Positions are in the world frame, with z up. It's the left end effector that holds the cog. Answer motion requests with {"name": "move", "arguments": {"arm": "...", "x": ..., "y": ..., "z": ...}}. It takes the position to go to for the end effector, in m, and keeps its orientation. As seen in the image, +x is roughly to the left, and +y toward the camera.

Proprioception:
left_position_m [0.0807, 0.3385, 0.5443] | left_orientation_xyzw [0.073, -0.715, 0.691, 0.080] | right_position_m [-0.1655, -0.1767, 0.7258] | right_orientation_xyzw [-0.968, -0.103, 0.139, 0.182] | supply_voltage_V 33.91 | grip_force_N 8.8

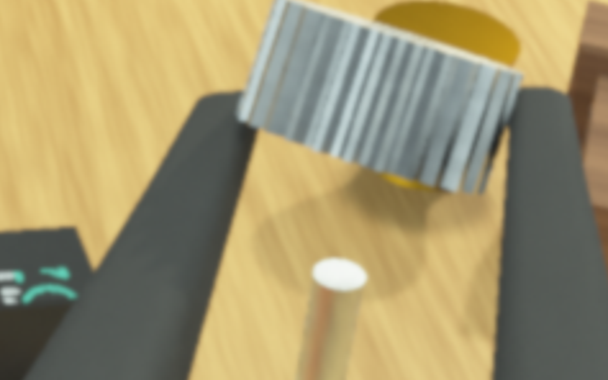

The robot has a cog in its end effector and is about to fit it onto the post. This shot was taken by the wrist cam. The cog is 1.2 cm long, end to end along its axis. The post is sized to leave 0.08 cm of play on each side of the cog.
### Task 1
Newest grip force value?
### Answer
8.8 N

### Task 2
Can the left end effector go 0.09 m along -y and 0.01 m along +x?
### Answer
{"name": "move", "arguments": {"arm": "left", "x": 0.0907, "y": 0.2485, "z": 0.5443}}

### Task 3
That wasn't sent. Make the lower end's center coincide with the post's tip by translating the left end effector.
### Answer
{"name": "move", "arguments": {"arm": "left", "x": 0.0807, "y": 0.3339, "z": 0.5277}}
